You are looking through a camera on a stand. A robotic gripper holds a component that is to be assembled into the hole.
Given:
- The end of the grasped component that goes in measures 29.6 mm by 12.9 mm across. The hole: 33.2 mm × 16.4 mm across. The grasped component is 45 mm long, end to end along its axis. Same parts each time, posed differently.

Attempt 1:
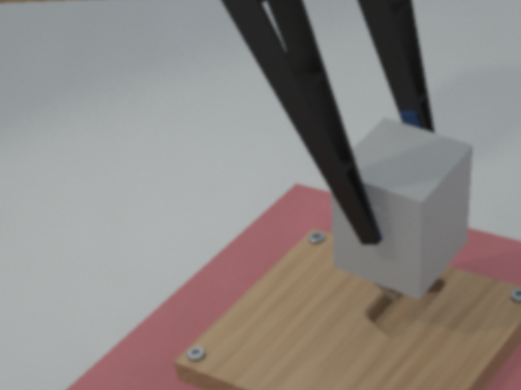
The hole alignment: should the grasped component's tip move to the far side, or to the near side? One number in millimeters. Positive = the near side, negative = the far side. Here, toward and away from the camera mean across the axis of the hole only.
0
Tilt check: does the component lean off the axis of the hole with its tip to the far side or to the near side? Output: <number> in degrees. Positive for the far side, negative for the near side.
4
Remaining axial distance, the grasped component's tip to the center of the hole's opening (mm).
13 mm

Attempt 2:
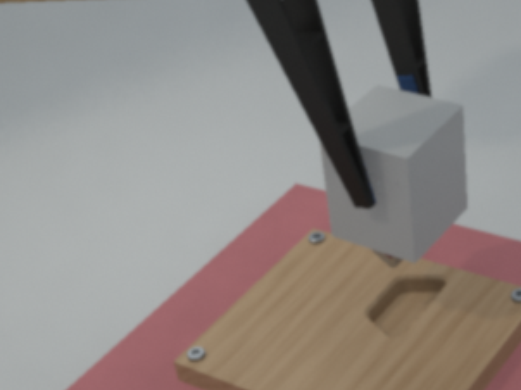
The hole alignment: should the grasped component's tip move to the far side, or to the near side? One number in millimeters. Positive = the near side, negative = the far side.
3
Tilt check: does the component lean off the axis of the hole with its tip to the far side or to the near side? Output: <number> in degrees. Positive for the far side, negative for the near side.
1
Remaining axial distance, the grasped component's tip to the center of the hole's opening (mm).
23 mm

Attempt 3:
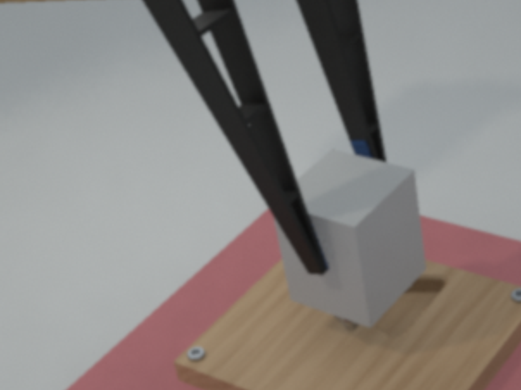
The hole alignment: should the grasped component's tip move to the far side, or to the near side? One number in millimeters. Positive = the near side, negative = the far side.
-6
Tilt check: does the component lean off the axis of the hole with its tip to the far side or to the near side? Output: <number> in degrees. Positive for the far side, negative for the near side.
0
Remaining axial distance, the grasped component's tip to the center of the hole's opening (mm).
7 mm

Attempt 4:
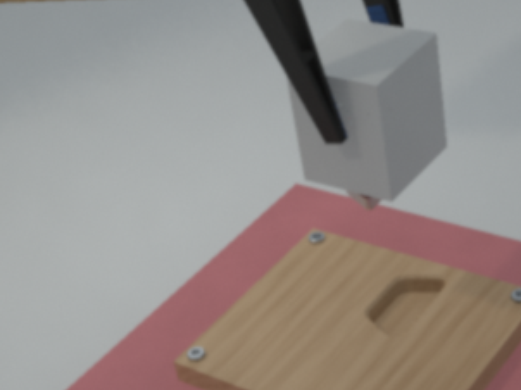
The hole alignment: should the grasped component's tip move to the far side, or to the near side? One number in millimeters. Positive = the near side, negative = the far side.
-2
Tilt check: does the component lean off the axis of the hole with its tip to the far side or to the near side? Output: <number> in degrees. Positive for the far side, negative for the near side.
0
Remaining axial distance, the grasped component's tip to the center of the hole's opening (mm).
49 mm

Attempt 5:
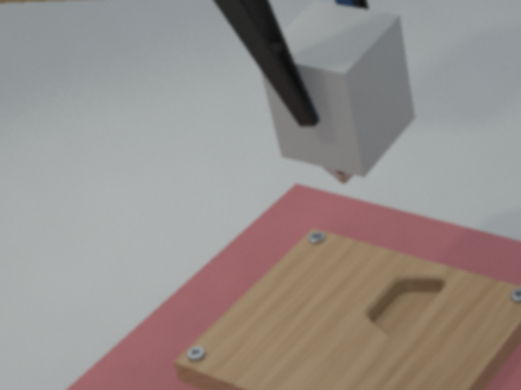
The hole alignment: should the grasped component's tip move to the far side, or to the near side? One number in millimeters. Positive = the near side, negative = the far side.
20
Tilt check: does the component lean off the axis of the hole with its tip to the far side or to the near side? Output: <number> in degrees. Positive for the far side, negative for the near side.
5
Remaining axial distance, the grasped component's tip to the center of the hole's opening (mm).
47 mm

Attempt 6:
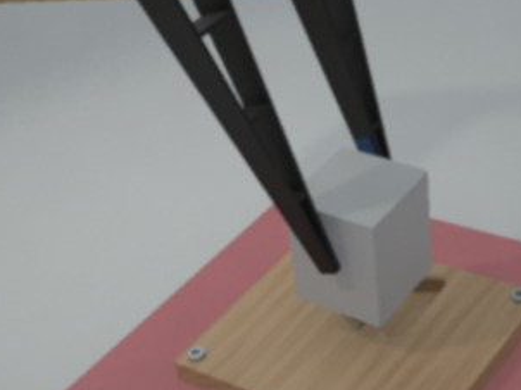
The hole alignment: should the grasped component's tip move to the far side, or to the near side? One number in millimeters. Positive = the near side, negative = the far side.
-6
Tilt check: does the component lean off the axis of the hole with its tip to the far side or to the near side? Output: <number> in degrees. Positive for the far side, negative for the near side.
2
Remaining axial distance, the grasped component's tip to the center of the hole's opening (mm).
8 mm

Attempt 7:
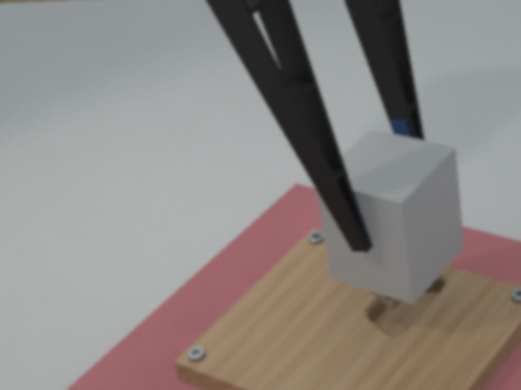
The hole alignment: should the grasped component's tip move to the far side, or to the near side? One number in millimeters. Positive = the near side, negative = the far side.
0
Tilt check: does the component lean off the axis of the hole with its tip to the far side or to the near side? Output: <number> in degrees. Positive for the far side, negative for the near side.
0
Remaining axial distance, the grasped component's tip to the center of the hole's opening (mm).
9 mm

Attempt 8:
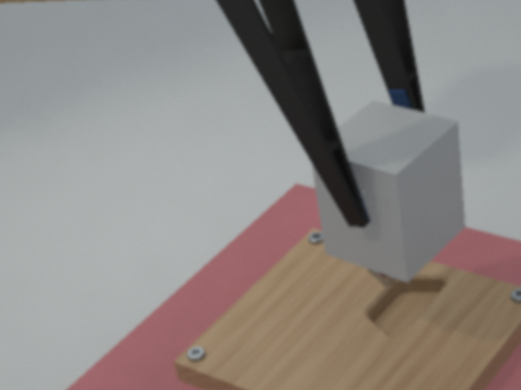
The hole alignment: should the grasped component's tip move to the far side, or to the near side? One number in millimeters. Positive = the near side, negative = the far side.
-6
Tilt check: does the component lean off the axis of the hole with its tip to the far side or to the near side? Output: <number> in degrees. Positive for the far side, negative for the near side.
0
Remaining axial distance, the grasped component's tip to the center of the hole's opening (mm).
22 mm
